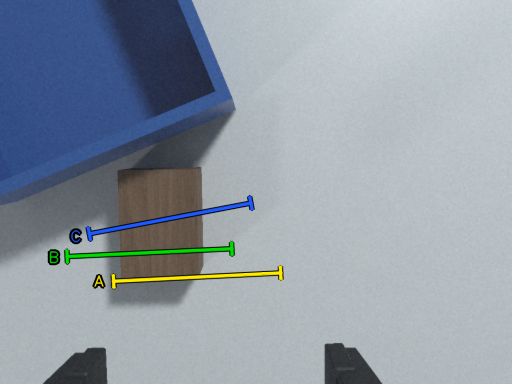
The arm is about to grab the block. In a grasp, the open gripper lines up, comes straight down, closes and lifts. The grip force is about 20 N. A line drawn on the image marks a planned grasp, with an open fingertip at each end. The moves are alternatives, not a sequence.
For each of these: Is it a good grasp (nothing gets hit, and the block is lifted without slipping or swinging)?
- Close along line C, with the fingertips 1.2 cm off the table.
Yes
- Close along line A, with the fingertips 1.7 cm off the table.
Yes
